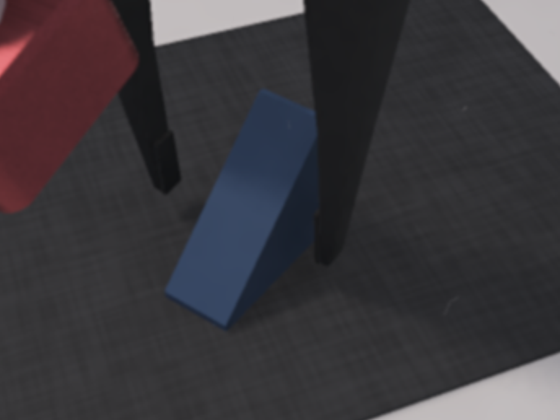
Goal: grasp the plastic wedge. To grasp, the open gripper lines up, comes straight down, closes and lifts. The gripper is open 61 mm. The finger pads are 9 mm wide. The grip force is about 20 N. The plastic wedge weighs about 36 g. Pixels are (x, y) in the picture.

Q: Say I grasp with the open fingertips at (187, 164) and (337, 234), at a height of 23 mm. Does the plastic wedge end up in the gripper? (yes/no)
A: yes
